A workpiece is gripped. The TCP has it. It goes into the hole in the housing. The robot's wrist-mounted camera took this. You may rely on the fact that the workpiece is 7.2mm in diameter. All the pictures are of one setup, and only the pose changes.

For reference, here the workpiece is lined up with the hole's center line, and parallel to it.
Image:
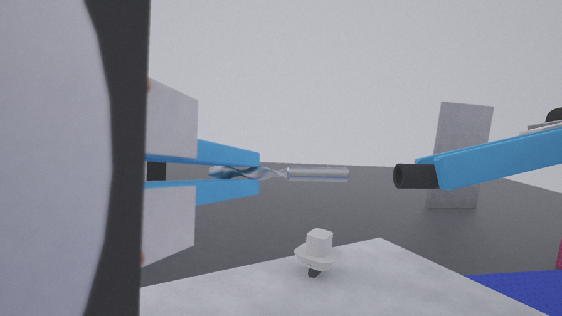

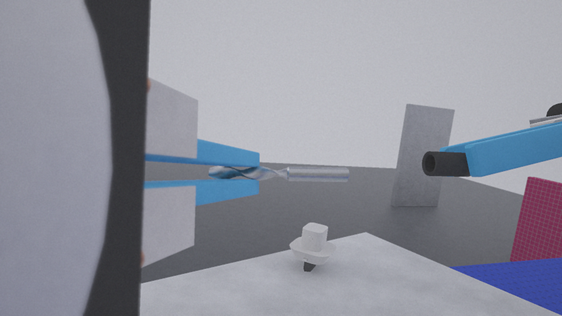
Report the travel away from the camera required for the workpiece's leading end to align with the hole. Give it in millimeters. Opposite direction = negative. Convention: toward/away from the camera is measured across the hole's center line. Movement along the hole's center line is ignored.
-3
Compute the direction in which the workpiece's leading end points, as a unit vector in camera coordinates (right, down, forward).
[0.99, 0.02, 0.10]
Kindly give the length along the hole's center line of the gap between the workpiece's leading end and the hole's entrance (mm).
44 mm

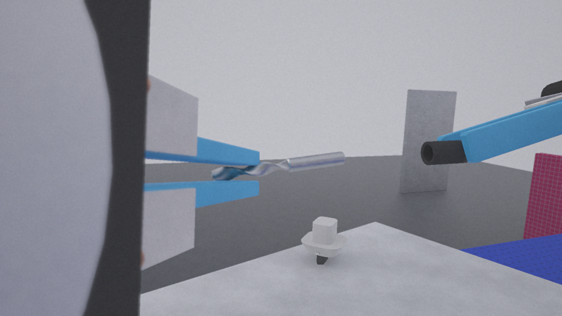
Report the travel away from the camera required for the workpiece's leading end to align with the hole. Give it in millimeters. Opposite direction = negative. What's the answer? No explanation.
-3
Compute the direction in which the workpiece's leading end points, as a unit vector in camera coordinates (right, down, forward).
[0.96, -0.13, 0.26]
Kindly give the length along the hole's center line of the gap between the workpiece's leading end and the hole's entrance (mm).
47 mm

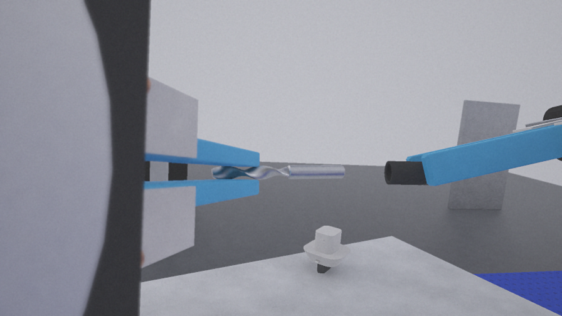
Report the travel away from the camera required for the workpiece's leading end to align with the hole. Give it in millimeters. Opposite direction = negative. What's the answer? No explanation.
2
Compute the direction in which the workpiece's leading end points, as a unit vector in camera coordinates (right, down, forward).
[0.95, 0.00, 0.30]
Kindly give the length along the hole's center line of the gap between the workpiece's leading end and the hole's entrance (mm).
26 mm

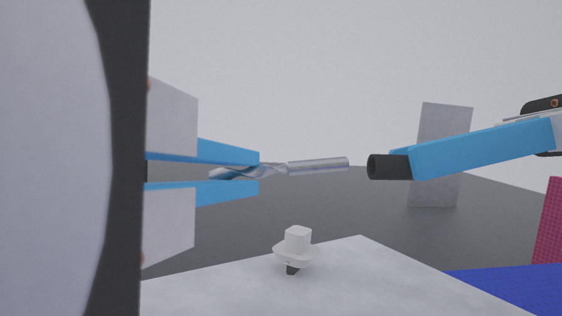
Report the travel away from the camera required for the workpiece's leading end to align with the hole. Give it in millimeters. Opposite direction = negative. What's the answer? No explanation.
-4
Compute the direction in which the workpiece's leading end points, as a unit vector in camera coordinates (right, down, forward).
[0.99, -0.09, 0.09]
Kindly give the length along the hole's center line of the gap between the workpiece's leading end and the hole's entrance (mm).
11 mm

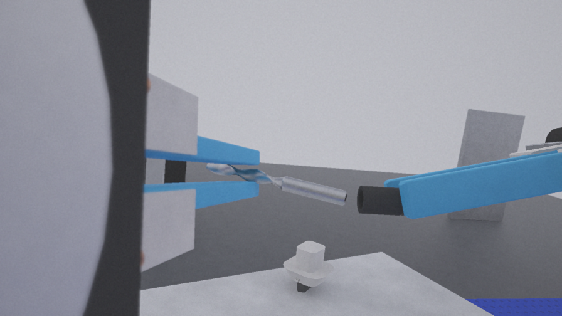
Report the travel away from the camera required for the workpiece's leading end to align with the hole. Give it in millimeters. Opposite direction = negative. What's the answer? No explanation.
-2
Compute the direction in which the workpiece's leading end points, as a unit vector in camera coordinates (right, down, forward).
[0.96, 0.23, -0.14]
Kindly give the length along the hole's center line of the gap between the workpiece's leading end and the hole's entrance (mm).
6 mm
